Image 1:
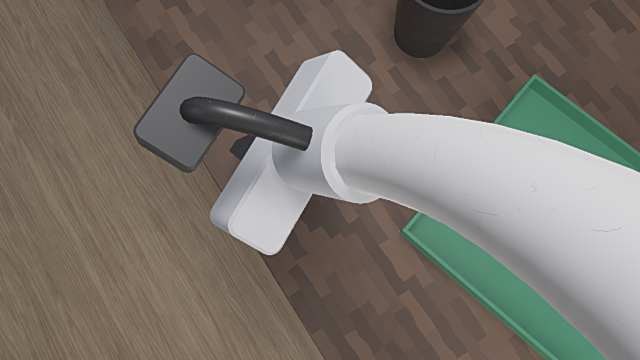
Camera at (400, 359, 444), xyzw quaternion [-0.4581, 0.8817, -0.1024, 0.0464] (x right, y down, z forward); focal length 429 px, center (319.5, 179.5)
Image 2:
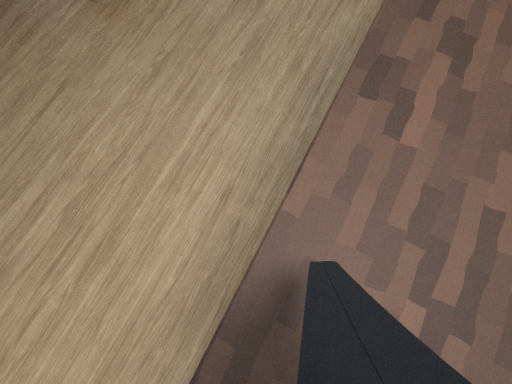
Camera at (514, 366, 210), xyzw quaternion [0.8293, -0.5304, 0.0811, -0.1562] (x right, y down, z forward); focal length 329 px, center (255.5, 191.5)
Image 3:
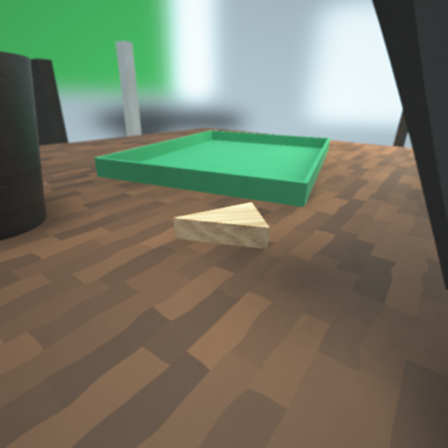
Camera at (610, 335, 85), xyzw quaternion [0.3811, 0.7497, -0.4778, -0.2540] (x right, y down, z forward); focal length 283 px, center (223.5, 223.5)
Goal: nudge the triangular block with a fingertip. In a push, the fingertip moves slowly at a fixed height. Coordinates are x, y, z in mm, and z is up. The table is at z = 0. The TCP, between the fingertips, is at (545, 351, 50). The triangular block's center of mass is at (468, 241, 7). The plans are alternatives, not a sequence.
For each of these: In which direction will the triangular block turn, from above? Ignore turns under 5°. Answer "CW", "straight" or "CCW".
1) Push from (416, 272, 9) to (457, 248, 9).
straight
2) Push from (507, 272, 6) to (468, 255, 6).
CCW
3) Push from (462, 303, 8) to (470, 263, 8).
CW
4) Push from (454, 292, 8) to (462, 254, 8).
straight
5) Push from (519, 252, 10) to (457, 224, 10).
CW
